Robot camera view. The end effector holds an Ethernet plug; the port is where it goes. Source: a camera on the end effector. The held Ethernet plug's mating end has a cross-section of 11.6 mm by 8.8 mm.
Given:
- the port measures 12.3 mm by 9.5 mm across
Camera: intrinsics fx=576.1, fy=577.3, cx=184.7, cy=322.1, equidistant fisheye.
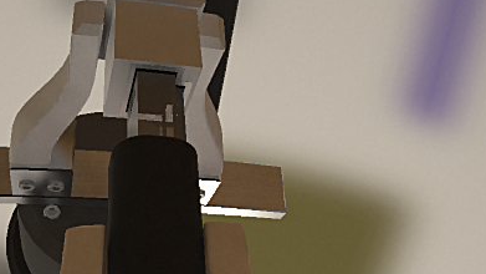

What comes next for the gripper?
It's lined up and straight, so push it straight in.
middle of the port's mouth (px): x=150, y=92
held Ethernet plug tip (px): x=150, y=93
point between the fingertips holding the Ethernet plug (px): x=154, y=238
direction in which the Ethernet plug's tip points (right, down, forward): [-0.05, -0.95, 0.32]

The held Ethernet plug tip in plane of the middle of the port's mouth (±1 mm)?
yes
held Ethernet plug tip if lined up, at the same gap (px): x=150, y=93
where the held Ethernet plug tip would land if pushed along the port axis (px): x=150, y=92
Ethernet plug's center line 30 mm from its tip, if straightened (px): x=154, y=239
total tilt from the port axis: 0°
